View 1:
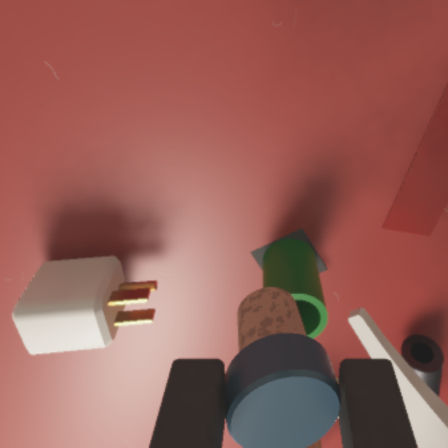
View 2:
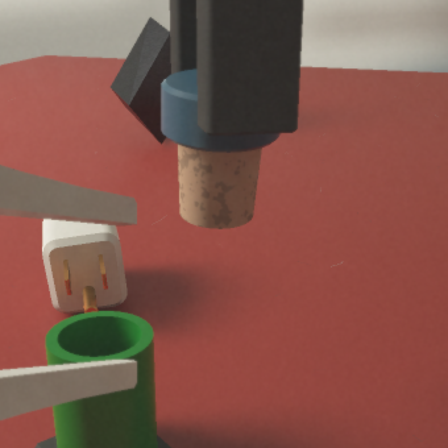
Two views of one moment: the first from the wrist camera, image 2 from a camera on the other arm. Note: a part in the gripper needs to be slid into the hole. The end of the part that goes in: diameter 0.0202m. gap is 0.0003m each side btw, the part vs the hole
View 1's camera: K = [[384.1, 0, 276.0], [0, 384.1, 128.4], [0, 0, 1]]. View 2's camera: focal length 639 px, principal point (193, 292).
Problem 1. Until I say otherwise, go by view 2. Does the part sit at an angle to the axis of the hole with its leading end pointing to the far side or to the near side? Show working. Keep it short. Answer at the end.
If it were straight, the part would be seen about 72° from end-on
It's seen about 65° from end-on
Its rear end leans 72 - 65 = 7° to the near side, so its leading end points to the far side
Answer: far side
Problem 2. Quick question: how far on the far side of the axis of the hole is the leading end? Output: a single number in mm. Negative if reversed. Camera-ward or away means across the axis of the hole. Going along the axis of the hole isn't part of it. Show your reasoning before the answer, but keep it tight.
View 2: leading end at (216, 212), hole at (99, 335)
View 1: leading end at (267, 311), hole at (295, 319)
Let g be the gap along the axis, d the offset away from view 2's camera, and s the offset to the right in view 2
s ≈ 30.3 mm
In view 2 it looks 28.8 mm out along the axis: 0.88 g + 0.48 d - 0.05 s = 28.8
In view 1 it looks -8.7 mm across the axis (right is positive): -0.98 d + 0.2 s = -8.7
Solving: g = 26.2 mm, d = 15.1 mm
Answer: +15.1
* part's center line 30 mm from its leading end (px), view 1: (284, 405)
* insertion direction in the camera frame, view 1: [-0.04, -0.34, 0.94]
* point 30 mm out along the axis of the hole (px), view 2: (91, 220)
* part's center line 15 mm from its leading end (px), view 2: (219, 156)
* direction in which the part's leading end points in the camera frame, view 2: [-0.03, 0.85, 0.53]
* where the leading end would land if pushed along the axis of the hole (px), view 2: (215, 304)
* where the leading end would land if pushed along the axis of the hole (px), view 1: (265, 256)
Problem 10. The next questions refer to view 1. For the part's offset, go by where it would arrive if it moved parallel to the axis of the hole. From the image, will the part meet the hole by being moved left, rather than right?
No
